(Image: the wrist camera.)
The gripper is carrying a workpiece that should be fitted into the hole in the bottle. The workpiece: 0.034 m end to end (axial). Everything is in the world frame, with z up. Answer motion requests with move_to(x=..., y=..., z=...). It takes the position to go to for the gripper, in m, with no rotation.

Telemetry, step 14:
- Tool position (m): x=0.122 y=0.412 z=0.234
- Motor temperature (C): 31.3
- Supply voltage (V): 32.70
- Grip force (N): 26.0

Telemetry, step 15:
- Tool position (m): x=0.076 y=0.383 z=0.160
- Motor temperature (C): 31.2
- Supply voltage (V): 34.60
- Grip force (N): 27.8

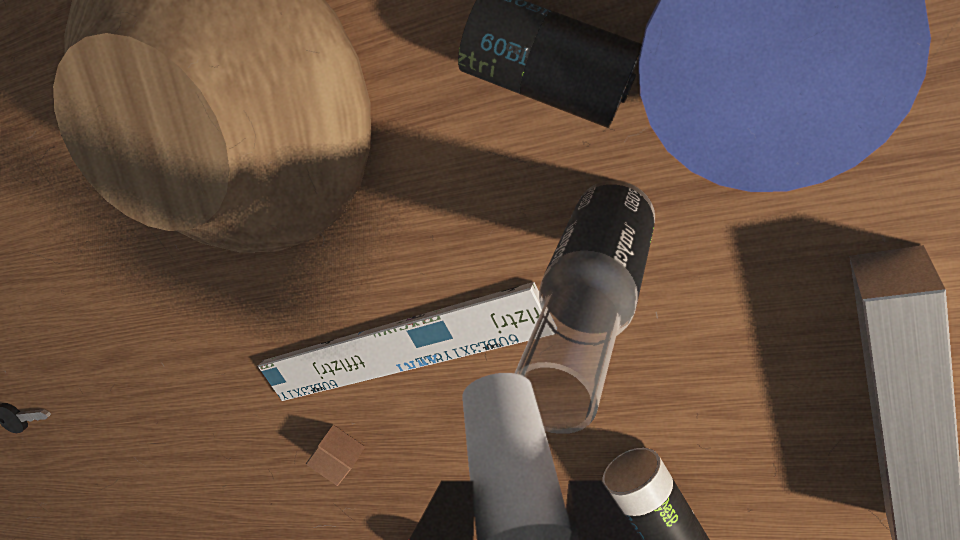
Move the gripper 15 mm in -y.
move_to(x=0.076, y=0.368, z=0.160)
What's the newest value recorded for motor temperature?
31.2 C
